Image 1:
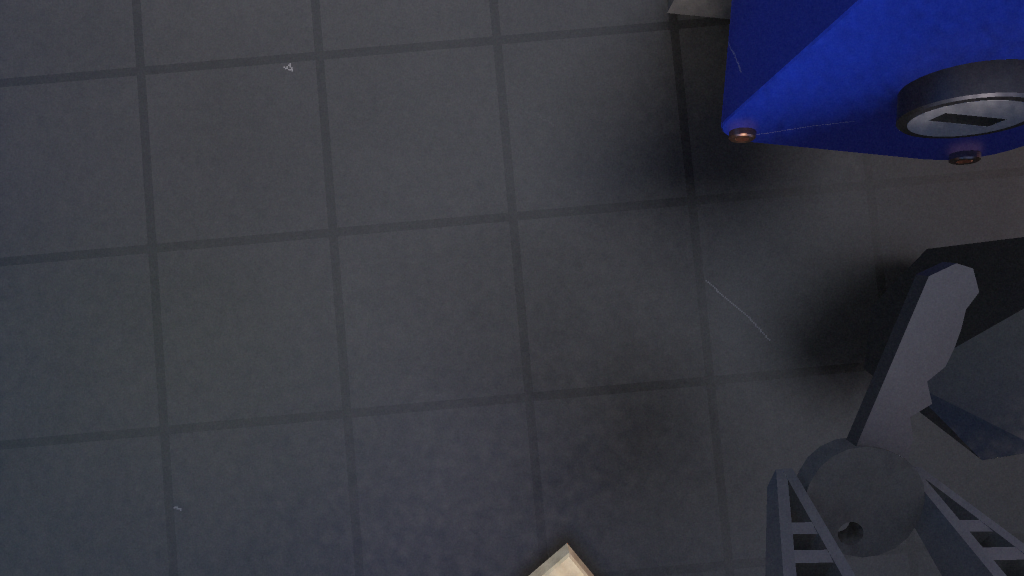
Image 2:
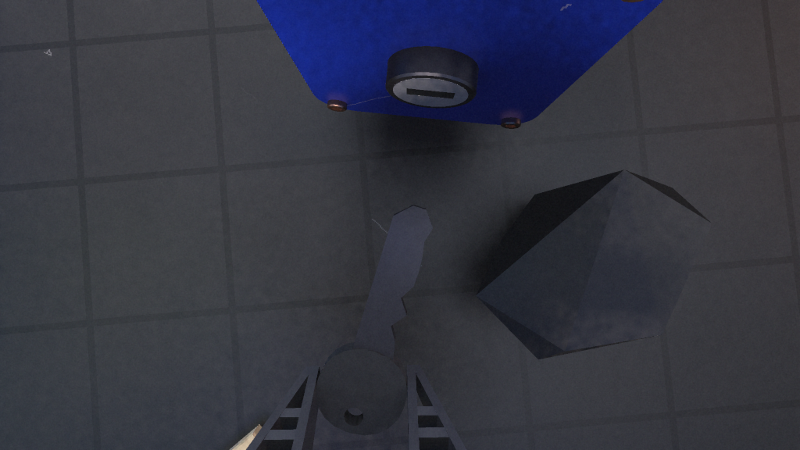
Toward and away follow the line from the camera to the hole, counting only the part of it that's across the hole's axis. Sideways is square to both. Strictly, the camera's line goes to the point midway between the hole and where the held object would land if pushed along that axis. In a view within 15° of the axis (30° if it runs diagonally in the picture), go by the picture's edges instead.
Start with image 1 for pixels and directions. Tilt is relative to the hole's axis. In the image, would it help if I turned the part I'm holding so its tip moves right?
No
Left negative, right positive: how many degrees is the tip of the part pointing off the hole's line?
15°
